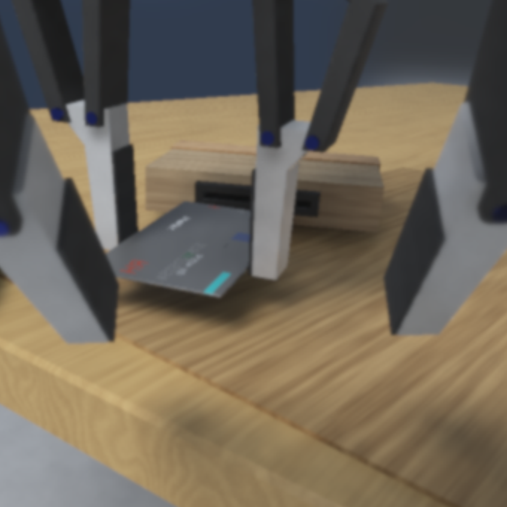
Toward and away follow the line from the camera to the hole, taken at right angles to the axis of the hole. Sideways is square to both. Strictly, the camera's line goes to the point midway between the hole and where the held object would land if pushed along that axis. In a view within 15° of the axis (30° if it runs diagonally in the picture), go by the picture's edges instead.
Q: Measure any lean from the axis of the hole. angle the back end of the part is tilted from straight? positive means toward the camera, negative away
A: -9°
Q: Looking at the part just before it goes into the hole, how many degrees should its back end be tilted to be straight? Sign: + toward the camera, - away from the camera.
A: +9°
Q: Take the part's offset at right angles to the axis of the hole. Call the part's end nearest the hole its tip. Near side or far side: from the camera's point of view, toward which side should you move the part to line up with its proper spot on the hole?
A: Far side
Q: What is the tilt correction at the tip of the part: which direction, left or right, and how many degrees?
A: Left, 9°
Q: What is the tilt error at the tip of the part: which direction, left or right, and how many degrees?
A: Right, 9°
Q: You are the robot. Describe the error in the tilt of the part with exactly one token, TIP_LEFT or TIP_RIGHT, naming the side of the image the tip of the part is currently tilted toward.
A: TIP_RIGHT
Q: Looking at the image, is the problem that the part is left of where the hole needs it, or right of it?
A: It's left of it.
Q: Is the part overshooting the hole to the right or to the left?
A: left
